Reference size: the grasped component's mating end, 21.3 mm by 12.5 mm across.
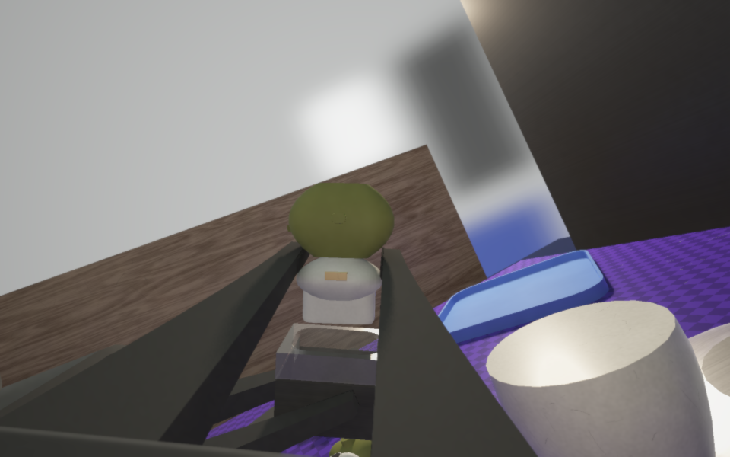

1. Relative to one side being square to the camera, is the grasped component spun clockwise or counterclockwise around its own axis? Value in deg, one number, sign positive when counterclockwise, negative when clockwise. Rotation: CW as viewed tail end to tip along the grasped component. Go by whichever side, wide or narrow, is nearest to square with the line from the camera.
-6
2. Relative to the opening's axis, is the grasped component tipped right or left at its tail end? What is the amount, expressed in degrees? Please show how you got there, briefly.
Tip at (339, 319)
30 mm back along its center line: (342, 221)
If it were straight, that would be at (345, 221)
The difference has a component of 2.7 px left
At about 3.33 px/mm, that's 2.7 / 3.33 = 0.8 mm
Its tail end leans asin(0.8 / 30) = 2° that way, so its tip points right
Answer: left, 2°
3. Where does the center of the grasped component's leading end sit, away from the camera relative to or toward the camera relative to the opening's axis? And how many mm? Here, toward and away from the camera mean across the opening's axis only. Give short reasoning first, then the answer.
Tip at (339, 319), opening at (337, 340)
Gap along the axis ≈ 5.5 mm
Pushed straight in, it lands at (338, 336)
Its miss has a component of 3.4 px away from the camera
Scale that way ≈ 1.31 px/mm
Offset = 3.4 / 1.31 = 2.6 mm
Answer: away, 2.6 mm
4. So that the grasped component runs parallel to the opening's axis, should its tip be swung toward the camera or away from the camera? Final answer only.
away
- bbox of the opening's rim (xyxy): [295, 328, 378, 353]
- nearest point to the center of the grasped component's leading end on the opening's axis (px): (338, 322)
